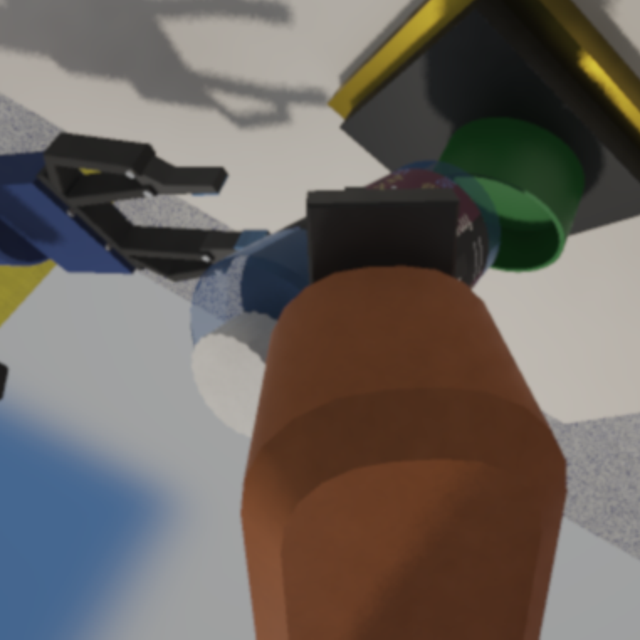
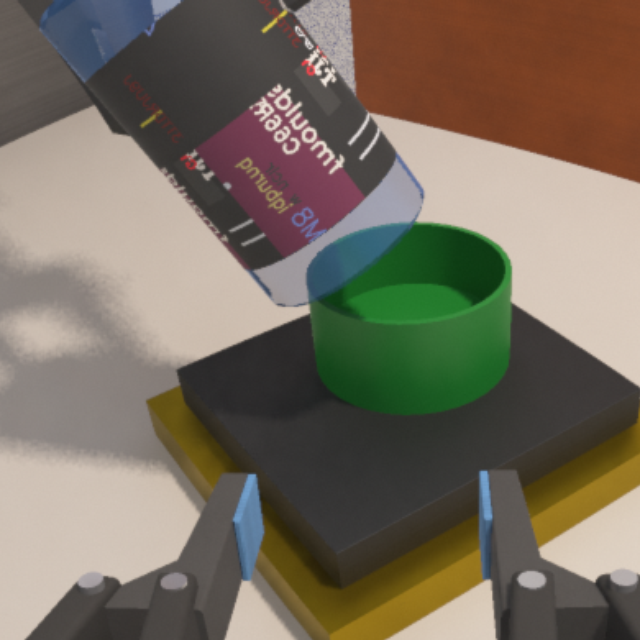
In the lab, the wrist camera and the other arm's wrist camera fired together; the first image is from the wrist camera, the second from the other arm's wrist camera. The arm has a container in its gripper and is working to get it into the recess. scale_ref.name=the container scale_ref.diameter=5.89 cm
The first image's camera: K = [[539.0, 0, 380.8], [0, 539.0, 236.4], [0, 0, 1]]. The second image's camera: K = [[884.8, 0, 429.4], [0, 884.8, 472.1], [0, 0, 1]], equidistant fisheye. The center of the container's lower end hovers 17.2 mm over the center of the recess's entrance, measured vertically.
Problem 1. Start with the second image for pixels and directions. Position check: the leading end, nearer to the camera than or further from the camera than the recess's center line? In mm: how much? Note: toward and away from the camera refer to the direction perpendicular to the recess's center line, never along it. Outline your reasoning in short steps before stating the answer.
The second image: leading end at (349, 246), recess at (408, 268)
The first image: leading end at (435, 225), recess at (488, 226)
Let g be the gap along the axis, d the offset away from the second image's camera, and s the offset to the right in the second image
s ≈ -18.7 mm
In the second image it looks 7.7 mm out along the axis: 0.87 g + 0.49 d + 0.02 s = 7.7
In the first image it looks -21.0 mm across the axis (right is positive): 0.89 d + 0.45 s = -21.0
Solving: g = 17.2 mm, d = -14.1 mm
Answer: nearer, 14.1 mm
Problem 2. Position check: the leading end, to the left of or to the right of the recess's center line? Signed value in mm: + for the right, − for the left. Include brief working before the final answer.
Leading end at (349, 246), recess at (408, 268)
Gap along the axis ≈ 17.2 mm
Pushed straight in, it lands at (353, 293)
Its miss has a component of 56.7 px to the left
Scale that way ≈ 3.03 px/mm
Offset = 56.7 / 3.03 = 18.7 mm
Answer: -18.7
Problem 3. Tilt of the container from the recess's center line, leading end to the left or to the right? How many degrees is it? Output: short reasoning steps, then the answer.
Leading end at (349, 246)
50 mm back along its center line: (251, 123)
If it were straight, that would be at (336, 96)
The difference has a component of 88.9 px to the left
At about 3.43 px/mm, that's 88.9 / 3.43 = 25.9 mm
Its back end leans asin(25.9 / 50) = 31° that way, so its leading end points to the right
Answer: right, 31°
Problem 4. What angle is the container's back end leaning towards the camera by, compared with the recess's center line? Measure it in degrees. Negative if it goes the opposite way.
-6
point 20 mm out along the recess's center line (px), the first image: (473, 260)
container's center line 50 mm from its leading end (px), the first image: (381, 268)
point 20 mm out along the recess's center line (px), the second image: (406, 215)
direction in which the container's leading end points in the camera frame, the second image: [0.55, 0.64, 0.54]
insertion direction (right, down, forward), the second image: [0.03, 0.73, 0.68]
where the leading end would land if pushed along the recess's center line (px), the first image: (449, 196)
